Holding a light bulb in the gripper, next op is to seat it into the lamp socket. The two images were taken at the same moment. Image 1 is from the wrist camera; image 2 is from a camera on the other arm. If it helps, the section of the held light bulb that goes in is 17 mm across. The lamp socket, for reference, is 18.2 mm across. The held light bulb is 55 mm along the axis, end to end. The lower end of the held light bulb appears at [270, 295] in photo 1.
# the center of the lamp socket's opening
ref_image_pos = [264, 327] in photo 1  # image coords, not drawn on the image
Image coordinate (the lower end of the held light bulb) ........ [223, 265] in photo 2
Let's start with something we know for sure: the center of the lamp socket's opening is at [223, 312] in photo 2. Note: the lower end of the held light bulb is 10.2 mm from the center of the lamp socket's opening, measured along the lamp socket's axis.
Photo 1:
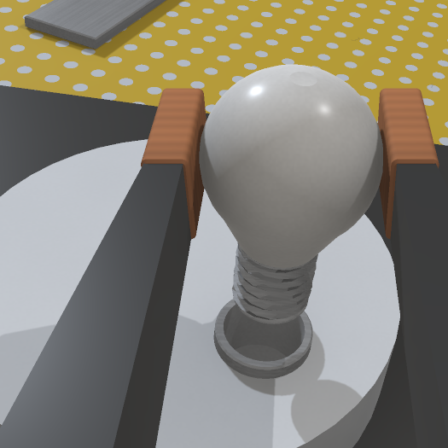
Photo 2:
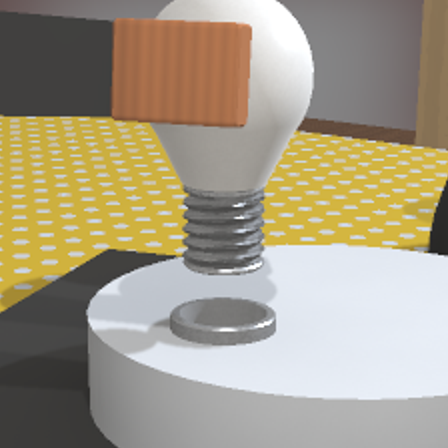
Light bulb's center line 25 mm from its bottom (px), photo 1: [283, 207]
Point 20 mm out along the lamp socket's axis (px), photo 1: [273, 262]
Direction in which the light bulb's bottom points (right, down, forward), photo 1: [-0.13, 0.82, 0.55]
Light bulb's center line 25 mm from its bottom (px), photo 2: [224, 142]
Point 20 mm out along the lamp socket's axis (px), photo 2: [224, 217]
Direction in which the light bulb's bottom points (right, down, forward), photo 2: [0.00, 0.94, 0.35]
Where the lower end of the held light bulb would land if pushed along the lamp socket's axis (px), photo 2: [223, 313]
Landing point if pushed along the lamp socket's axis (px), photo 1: [265, 327]
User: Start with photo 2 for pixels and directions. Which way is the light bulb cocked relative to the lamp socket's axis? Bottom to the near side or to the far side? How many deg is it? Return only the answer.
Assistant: 0 deg
